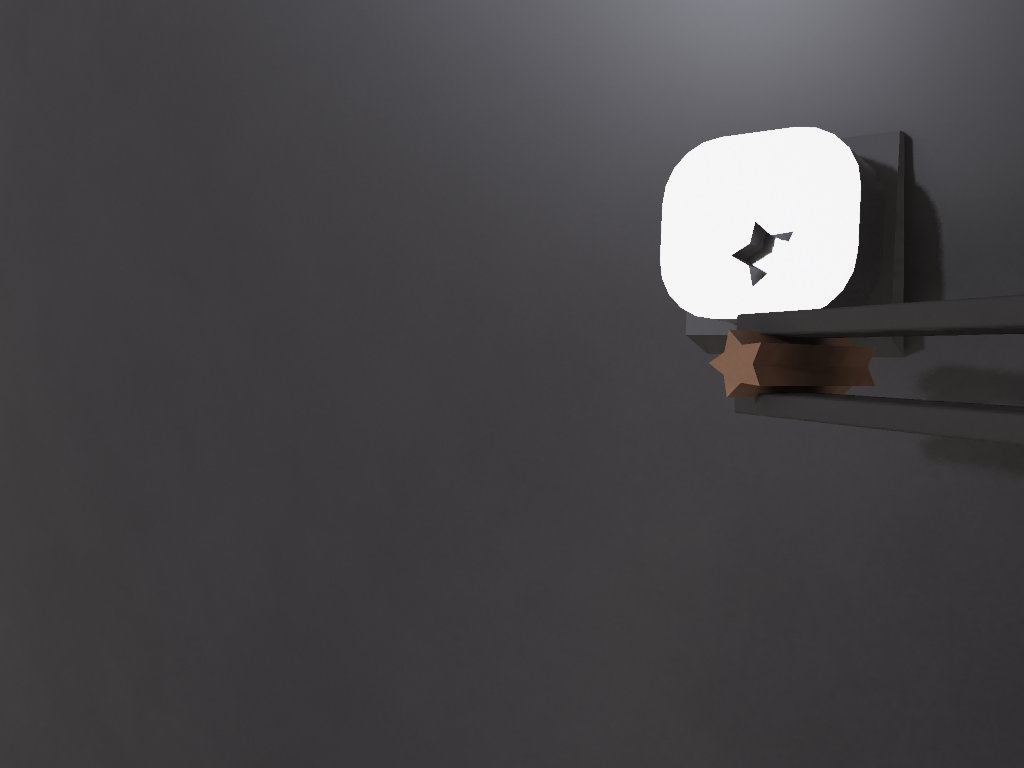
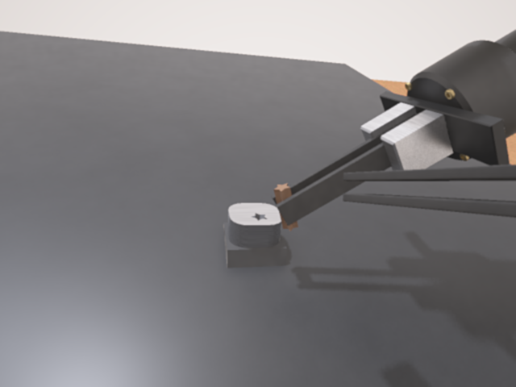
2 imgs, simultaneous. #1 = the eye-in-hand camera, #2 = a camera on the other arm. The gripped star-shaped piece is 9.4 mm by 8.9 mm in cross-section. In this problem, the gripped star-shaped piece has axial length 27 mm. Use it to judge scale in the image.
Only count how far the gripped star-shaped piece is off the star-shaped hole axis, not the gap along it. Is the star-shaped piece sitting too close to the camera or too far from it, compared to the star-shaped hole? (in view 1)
Too close
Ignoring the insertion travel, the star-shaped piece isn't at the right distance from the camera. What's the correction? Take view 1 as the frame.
Move it farther from the camera.
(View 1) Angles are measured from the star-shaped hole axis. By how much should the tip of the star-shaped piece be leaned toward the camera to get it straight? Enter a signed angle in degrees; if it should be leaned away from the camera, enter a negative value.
-17°
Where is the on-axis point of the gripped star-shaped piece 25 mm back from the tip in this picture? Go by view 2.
(282, 190)
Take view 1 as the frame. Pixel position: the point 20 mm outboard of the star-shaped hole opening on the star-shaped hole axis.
(718, 235)
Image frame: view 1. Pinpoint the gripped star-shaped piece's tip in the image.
(851, 366)
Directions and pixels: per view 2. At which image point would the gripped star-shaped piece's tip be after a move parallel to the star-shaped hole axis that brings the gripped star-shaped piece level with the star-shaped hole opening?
(290, 230)
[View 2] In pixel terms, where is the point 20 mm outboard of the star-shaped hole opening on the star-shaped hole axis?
(262, 188)
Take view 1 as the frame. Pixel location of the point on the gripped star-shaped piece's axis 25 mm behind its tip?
(747, 363)
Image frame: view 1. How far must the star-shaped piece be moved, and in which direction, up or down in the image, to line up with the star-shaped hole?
13.5 mm up
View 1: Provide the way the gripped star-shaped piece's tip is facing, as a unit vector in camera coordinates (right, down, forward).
[0.81, 0.00, 0.58]
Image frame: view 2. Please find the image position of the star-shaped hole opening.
(259, 216)
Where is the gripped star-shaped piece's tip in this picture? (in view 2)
(290, 226)
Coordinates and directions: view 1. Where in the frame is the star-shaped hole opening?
(764, 253)
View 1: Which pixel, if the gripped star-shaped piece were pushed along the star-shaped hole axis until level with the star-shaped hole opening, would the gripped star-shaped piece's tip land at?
(856, 366)
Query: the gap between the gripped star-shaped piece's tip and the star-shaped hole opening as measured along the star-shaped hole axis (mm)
2.9 mm
